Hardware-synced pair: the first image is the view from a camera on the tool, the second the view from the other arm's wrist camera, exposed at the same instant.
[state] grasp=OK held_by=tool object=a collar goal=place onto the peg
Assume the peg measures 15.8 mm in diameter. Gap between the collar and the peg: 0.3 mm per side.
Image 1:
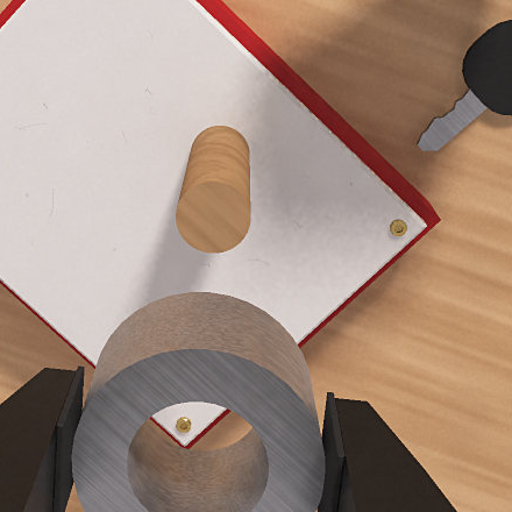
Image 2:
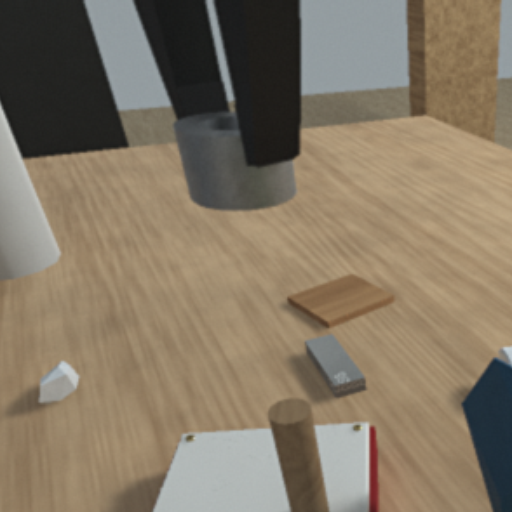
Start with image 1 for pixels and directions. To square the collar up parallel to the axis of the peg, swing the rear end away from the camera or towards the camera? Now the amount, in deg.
1 deg away

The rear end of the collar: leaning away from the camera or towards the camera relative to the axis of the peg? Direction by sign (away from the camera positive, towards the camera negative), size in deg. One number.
-1

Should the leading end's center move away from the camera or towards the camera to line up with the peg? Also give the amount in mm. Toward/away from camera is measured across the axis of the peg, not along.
0.5 mm towards

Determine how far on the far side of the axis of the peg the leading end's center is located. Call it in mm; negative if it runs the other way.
0.5

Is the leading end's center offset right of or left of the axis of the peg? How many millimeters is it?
1.1 mm right

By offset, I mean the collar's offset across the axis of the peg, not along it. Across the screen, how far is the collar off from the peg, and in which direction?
1.1 mm to the right
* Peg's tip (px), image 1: (213, 217)
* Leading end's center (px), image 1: (201, 394)
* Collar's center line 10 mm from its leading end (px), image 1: (199, 430)
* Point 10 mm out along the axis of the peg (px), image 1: (211, 232)
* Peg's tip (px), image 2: (289, 410)
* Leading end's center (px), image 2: (244, 194)
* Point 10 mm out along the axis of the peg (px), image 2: (285, 389)
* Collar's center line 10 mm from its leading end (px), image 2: (237, 157)
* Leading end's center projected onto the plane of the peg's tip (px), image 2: (289, 412)
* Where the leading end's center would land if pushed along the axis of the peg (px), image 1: (217, 220)
